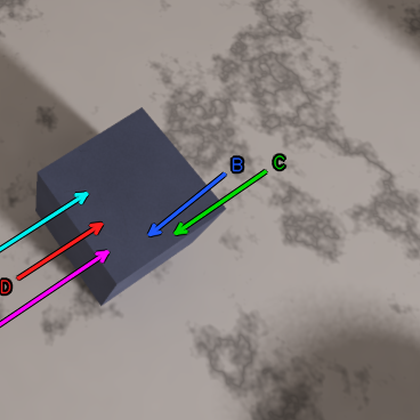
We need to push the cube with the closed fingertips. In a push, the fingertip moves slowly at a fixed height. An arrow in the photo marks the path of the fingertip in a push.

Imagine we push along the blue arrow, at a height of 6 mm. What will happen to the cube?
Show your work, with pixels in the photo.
The push goes from (224, 174) to (150, 234).
In the photo, it goes mostly left.
The center of mass is at (120, 210). Projected to the push's height, it's at (114, 222).
The push's line passes below the center of mass.
Pushing left, below the center of mass, turns it clockwise.
Answer: It slides, and turns clockwise by about 35° (seen from above).
